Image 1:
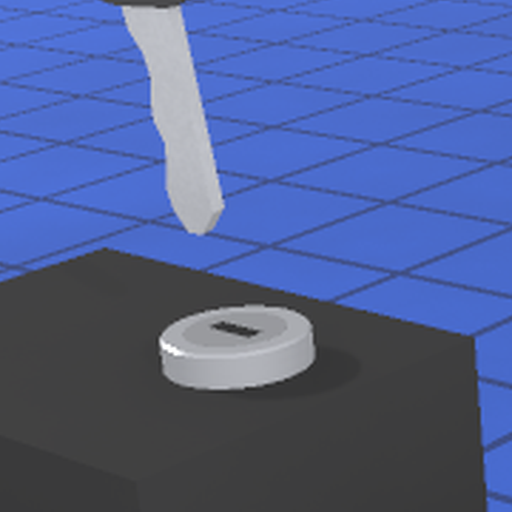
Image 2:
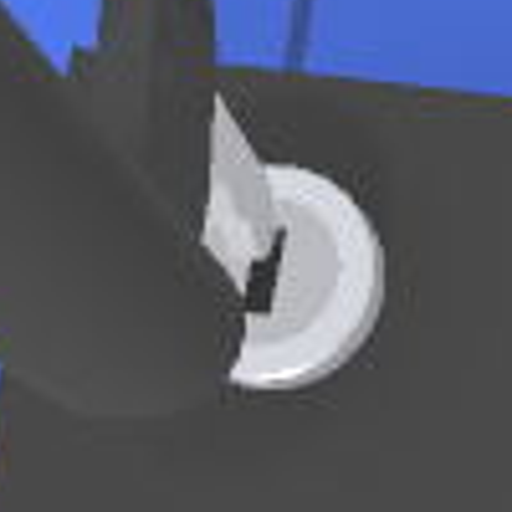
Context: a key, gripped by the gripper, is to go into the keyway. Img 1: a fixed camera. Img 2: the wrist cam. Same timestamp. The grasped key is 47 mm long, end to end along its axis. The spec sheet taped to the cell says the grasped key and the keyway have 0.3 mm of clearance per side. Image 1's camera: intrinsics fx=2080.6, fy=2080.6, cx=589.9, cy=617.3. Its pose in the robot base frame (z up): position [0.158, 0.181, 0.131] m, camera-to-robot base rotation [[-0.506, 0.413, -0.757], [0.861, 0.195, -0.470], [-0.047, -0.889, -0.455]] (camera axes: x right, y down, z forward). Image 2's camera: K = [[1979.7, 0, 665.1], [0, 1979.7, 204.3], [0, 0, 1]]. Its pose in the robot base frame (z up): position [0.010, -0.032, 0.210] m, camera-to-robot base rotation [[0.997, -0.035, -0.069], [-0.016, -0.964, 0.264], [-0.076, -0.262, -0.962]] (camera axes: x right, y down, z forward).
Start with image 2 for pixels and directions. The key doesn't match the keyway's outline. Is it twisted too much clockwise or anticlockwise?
anticlockwise
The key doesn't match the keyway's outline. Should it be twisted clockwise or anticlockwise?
clockwise
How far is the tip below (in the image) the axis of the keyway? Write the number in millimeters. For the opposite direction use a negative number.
0.3
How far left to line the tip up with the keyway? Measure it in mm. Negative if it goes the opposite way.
3.5
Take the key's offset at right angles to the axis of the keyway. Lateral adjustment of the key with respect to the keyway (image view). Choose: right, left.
Left
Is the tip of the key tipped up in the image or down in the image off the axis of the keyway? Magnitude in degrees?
0.9 degrees up
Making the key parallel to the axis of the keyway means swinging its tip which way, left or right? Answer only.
Right
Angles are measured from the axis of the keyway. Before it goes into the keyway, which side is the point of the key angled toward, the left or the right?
It's angled toward the left.
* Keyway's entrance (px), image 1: (235, 329)
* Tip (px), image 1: (201, 230)
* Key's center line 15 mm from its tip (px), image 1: (174, 113)
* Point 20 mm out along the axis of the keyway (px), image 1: (215, 176)
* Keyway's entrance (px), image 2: (264, 270)
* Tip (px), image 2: (259, 232)
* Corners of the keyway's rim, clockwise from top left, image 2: (257, 225), (287, 228), (270, 316), (240, 312)
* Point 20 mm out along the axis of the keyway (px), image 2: (194, 211)
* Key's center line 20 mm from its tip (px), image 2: (212, 166)
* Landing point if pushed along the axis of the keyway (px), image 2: (303, 272)
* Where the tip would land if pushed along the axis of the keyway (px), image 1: (215, 337)
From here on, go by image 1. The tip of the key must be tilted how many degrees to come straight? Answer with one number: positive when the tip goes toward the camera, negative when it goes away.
+4.0°
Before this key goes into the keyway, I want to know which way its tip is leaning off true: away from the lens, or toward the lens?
Away from the lens
